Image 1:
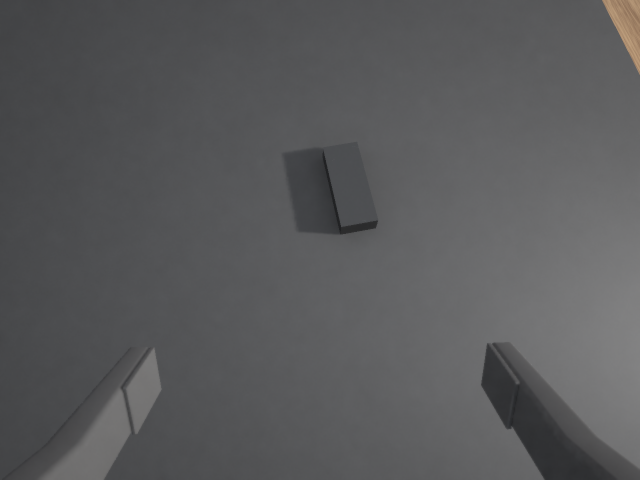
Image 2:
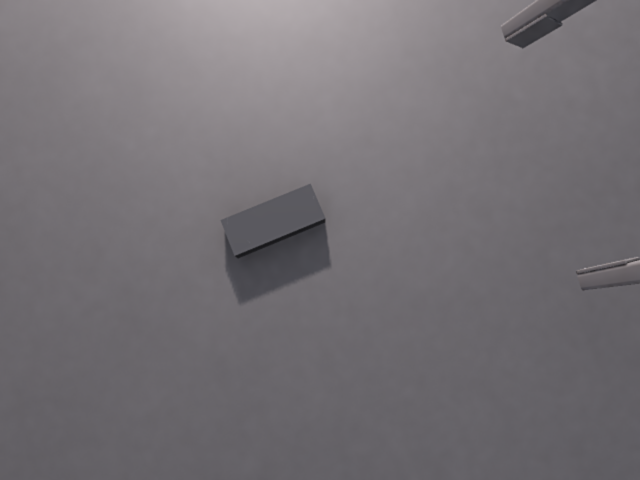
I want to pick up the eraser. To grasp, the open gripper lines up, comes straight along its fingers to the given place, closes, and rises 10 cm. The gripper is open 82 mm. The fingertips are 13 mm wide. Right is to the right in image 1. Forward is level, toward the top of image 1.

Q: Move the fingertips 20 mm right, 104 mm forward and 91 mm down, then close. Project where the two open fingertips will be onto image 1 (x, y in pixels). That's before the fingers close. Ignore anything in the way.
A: [283, 182] and [429, 180]

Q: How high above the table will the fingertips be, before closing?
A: 6 mm

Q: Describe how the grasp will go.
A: It's held firmly, and lifts cleanly.
